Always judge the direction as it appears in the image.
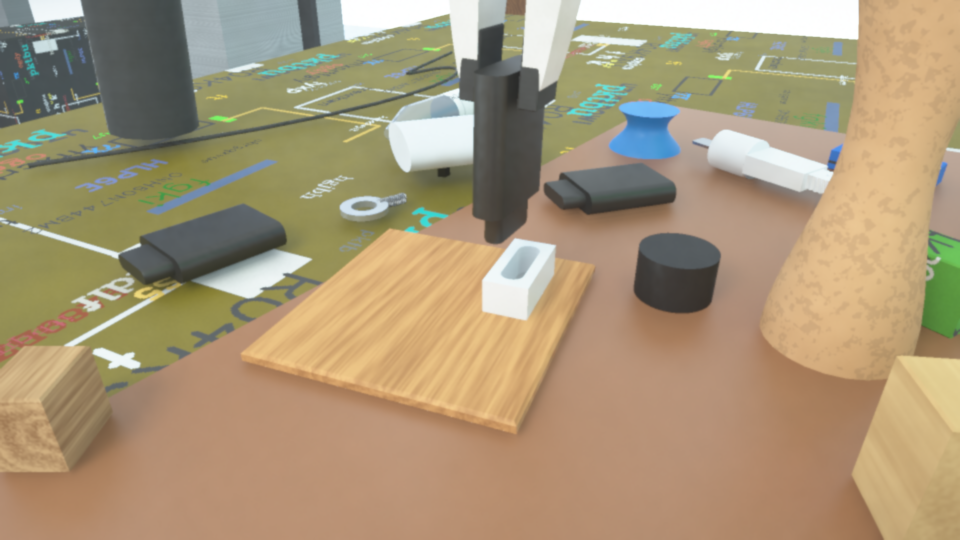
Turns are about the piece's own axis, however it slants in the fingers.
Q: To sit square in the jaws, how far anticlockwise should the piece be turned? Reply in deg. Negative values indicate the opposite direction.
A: 6
